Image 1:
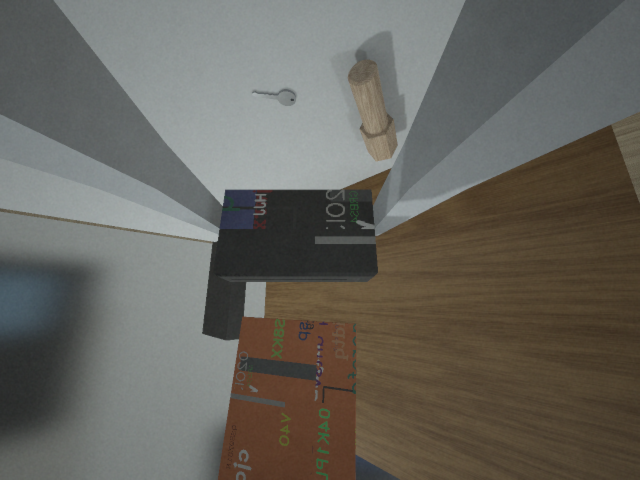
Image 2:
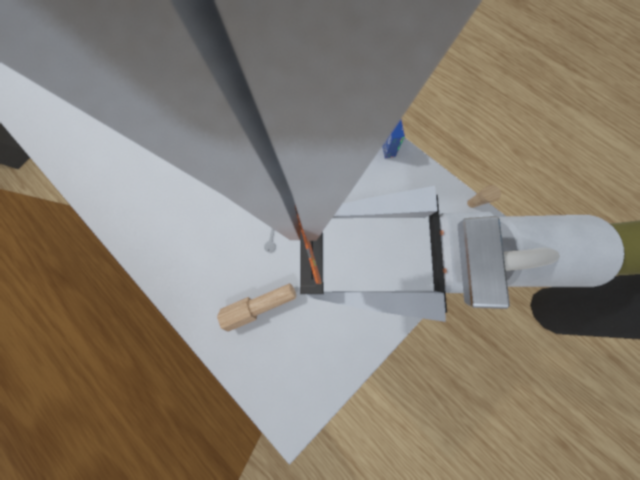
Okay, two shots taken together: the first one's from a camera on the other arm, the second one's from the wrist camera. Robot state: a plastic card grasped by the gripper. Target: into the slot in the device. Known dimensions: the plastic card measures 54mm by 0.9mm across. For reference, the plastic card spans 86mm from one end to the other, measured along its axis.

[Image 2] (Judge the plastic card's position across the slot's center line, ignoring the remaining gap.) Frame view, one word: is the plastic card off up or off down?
down

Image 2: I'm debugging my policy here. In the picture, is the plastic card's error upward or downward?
Downward

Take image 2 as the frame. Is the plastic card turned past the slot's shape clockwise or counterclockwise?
counterclockwise

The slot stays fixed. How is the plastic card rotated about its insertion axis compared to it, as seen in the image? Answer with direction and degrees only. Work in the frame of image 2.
counterclockwise 16 degrees

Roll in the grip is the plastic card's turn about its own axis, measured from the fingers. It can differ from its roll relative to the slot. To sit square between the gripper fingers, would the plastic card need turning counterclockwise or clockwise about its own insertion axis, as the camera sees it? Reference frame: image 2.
Clockwise

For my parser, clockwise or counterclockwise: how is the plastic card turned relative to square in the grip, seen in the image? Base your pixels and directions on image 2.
counterclockwise

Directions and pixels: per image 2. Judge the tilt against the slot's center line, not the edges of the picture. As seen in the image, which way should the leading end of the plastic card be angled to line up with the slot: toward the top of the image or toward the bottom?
top
